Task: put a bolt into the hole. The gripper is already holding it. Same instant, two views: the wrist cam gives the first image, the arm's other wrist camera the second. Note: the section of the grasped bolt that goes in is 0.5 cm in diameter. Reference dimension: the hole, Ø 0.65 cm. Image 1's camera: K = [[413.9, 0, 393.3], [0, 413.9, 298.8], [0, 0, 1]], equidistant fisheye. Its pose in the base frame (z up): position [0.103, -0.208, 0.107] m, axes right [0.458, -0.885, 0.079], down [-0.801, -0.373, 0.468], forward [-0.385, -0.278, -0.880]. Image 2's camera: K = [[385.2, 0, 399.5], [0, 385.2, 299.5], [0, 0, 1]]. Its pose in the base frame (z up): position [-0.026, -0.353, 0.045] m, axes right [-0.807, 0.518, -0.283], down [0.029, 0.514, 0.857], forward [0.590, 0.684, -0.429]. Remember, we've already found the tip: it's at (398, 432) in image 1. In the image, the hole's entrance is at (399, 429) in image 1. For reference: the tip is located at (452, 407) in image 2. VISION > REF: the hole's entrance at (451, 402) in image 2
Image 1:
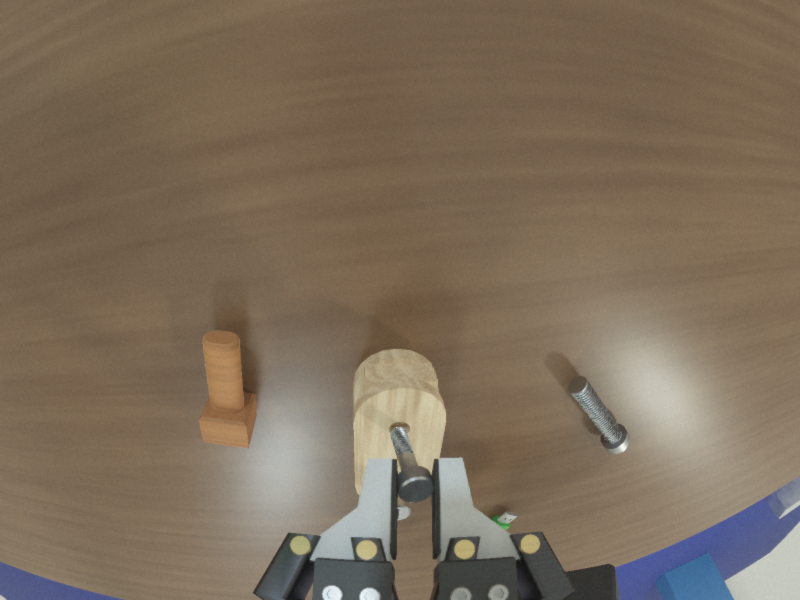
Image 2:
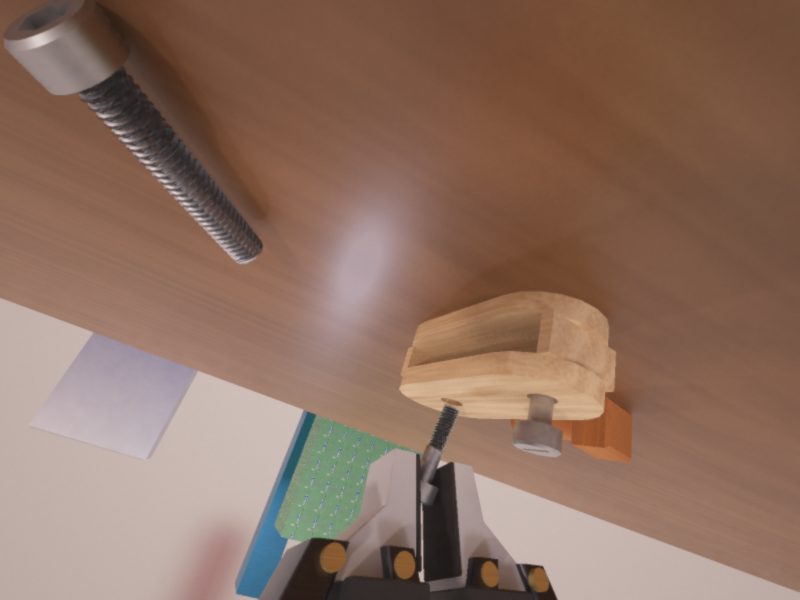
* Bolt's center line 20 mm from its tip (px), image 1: (412, 478)
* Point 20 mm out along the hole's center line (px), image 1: (406, 481)
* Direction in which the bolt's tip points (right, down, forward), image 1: [-0.18, -0.33, 0.93]
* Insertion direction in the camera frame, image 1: [-0.08, -0.47, 0.88]
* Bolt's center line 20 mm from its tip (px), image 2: (422, 478)
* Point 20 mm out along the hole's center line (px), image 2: (434, 477)
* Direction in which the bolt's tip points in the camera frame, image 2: [0.43, -0.84, 0.34]
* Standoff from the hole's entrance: 1.5 mm
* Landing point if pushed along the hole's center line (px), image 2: (453, 402)
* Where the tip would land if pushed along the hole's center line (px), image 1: (397, 429)
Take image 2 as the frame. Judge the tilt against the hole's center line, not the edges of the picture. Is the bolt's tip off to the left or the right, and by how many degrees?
The right, 10°
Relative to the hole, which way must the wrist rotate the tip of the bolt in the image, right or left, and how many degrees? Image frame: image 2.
Left, 10 degrees
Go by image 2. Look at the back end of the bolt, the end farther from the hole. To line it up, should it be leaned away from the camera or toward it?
Toward it
